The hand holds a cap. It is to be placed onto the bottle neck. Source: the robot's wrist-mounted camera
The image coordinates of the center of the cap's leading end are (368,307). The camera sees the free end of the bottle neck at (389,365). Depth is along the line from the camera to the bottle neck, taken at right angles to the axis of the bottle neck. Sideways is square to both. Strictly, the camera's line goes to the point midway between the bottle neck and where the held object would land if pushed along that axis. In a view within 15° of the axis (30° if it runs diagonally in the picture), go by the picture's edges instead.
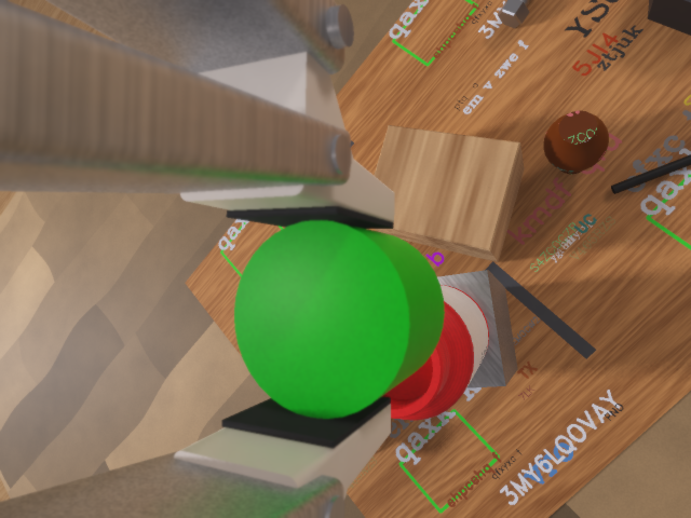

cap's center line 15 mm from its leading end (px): (335,314)
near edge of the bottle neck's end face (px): (435,346)
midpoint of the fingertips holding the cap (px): (345,309)
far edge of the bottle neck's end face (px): (347,383)
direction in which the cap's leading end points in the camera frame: [0.41, 0.02, 0.91]
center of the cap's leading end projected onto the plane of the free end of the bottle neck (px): (394,301)

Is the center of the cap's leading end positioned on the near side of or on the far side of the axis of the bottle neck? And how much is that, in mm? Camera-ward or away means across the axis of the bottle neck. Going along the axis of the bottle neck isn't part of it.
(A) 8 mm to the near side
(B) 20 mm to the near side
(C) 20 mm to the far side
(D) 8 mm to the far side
A

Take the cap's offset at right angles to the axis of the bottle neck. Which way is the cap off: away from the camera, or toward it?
toward

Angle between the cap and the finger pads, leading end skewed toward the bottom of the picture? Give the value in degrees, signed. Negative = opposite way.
0

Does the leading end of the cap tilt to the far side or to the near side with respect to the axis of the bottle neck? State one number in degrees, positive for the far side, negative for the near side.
-2

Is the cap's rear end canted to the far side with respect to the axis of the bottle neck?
yes

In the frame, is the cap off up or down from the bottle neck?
up

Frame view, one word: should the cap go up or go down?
down
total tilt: 2°
